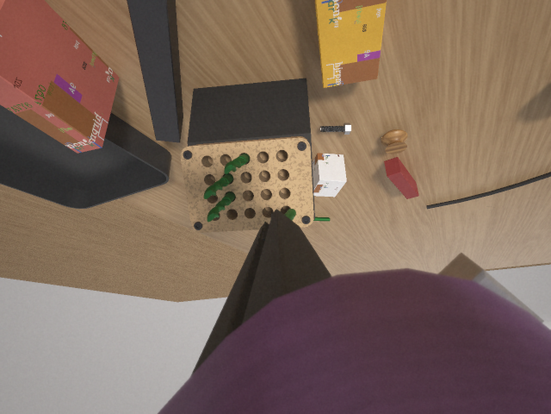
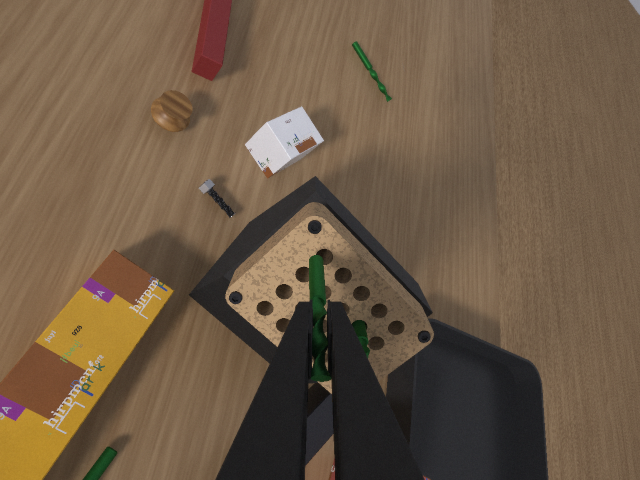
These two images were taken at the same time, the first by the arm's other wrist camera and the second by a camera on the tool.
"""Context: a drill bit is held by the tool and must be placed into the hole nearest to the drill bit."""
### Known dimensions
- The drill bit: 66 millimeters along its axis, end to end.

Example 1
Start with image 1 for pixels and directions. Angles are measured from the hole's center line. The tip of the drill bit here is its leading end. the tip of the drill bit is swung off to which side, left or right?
right
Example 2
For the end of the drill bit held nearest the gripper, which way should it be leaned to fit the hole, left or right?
right
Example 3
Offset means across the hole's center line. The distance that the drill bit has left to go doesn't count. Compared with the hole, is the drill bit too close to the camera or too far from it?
Too close
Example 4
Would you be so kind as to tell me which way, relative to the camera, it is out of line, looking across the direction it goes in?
Toward the camera
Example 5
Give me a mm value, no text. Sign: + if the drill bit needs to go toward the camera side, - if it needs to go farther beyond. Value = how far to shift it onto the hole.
-1.8
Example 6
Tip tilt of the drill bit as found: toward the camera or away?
As found, the tip is tilted 3.7° away from the camera.
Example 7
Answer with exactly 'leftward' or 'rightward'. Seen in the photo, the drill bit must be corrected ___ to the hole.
leftward
